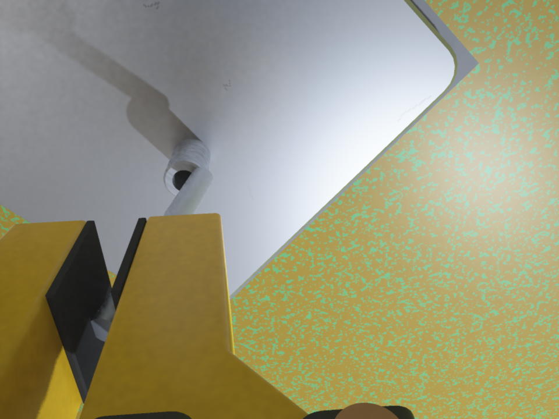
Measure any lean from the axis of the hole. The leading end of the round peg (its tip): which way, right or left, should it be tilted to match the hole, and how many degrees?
Left, 10.7°
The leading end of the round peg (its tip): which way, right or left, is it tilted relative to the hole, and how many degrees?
Right, 10.7°
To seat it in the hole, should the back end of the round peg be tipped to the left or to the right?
right
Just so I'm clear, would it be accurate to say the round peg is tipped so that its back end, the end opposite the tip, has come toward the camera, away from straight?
No
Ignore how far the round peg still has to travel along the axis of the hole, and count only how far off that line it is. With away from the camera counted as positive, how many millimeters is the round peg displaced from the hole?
-2.0 mm
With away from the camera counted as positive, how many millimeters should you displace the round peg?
2.0 mm
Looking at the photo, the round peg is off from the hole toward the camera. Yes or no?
Yes
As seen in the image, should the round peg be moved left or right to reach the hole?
Left
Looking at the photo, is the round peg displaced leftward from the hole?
No
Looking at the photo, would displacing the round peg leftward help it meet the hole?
Yes
